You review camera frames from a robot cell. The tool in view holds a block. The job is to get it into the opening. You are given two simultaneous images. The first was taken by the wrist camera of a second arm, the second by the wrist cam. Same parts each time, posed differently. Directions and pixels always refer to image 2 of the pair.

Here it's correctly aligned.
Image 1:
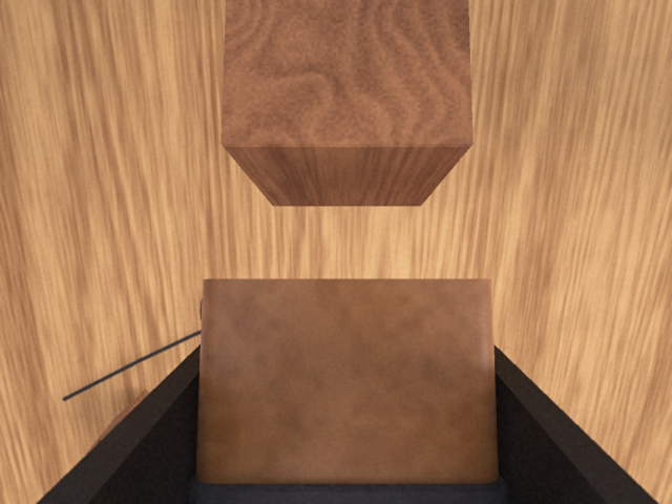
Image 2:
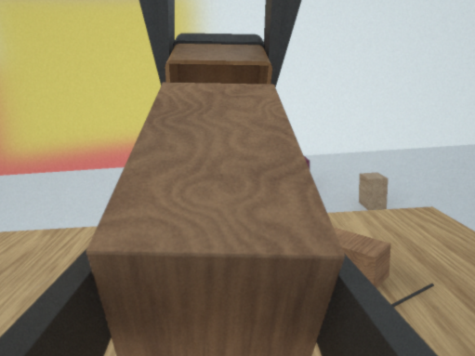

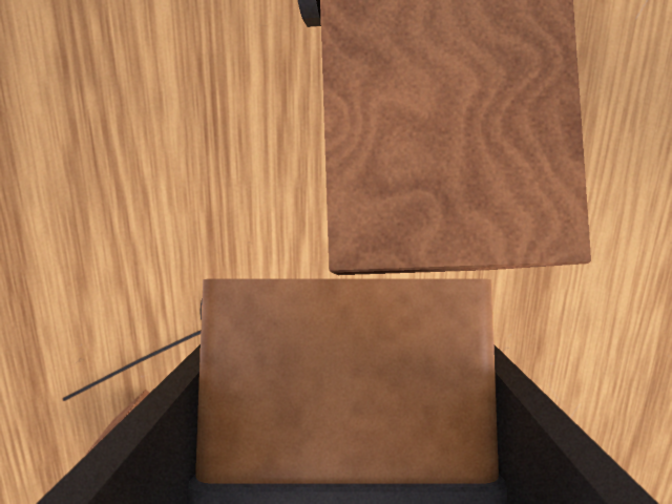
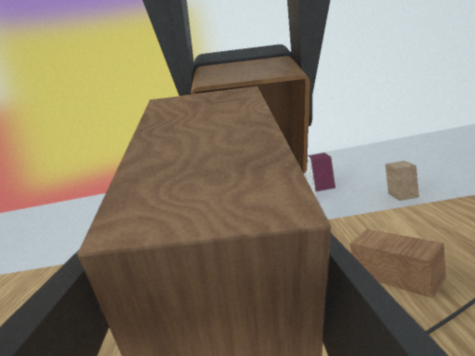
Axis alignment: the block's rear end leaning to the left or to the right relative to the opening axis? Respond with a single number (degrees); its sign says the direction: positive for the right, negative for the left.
2.0
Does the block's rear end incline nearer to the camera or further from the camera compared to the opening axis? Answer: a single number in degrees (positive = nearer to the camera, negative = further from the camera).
2.4
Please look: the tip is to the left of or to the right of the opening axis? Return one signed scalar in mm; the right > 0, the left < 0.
-19.3
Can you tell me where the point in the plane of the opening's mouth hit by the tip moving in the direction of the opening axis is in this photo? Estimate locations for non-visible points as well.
[210, 138]
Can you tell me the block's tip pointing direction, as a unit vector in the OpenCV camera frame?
[-0.03, -0.48, 0.88]
